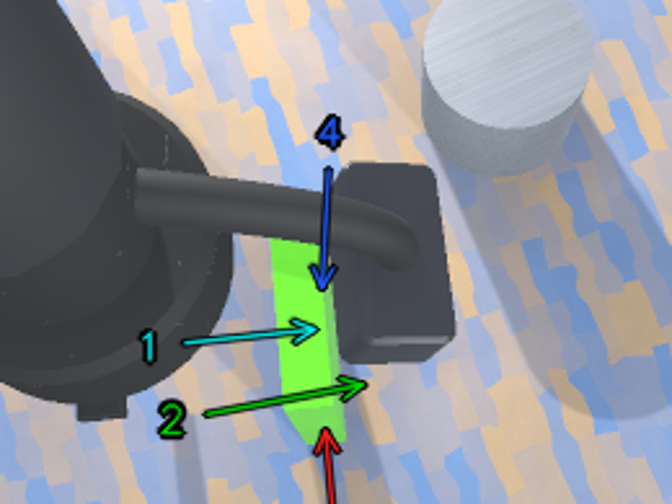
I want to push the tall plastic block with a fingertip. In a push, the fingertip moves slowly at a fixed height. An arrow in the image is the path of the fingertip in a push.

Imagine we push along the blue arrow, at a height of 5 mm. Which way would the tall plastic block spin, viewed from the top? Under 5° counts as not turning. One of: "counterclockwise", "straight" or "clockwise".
straight
